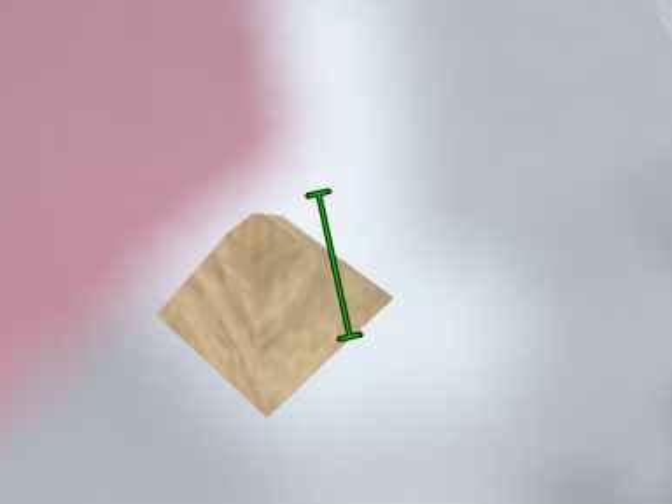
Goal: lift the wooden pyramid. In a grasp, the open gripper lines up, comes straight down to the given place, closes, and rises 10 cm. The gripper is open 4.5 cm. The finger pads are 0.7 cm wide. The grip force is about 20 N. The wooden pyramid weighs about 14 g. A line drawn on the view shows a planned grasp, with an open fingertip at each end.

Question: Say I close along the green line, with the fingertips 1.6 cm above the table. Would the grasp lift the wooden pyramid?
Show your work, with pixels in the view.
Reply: Open fingertips: (318, 193) and (349, 336)
Way in: clear.
The fingers overlap it by 0.5 cm from their tips.
They meet a corner or a slope.
That's too steep for friction to hold.
Answer: No.
